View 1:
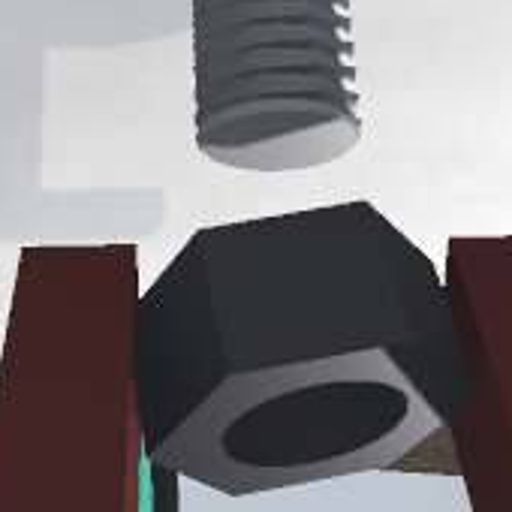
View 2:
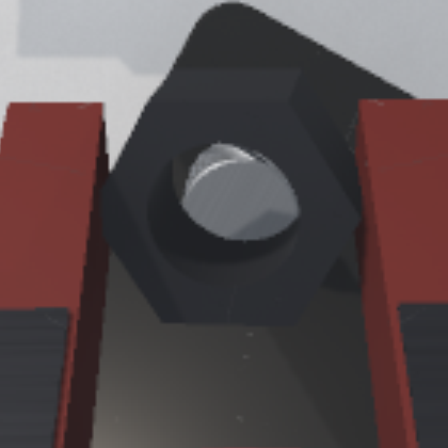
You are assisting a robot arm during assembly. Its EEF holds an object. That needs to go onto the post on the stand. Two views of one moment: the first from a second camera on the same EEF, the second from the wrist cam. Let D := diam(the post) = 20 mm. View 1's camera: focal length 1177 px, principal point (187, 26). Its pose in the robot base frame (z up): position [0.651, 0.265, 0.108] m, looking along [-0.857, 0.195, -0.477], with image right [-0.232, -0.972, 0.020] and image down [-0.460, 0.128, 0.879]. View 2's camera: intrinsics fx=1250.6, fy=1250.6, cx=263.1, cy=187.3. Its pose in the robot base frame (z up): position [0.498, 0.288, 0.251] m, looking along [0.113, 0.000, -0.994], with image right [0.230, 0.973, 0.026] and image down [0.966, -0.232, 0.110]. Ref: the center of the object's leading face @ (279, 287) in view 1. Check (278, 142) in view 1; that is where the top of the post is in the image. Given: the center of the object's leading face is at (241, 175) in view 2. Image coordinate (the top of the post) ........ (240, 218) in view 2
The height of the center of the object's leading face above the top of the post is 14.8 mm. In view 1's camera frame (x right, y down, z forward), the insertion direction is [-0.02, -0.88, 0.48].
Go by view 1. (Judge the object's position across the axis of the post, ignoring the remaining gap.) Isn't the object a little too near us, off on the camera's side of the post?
No

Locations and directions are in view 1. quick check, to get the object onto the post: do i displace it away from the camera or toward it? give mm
toward the camera, 8.4 mm

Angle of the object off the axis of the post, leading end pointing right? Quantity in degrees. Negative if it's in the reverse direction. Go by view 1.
-10

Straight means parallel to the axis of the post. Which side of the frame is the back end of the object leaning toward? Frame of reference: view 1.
Right

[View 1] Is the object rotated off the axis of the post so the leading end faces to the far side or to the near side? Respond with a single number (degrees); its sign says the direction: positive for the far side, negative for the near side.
13

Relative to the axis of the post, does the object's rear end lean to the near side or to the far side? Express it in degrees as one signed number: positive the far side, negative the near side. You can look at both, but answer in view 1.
-13
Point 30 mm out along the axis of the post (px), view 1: (294, 407)
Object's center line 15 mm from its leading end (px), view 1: (310, 408)
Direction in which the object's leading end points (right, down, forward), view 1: [-0.17, -0.73, 0.66]
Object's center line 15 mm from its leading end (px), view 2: (225, 211)
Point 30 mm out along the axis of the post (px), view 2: (241, 248)
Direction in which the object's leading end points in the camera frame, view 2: [0.13, -0.34, 0.93]
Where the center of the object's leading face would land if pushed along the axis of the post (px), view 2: (240, 165)
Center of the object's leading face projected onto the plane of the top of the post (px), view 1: (272, 169)

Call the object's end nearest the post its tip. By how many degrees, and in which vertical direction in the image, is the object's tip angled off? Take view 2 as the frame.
13° up

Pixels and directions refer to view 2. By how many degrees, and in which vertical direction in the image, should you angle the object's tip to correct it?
13° down

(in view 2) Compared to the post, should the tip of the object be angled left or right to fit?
Left.

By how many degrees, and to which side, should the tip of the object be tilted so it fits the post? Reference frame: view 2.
9° to the left
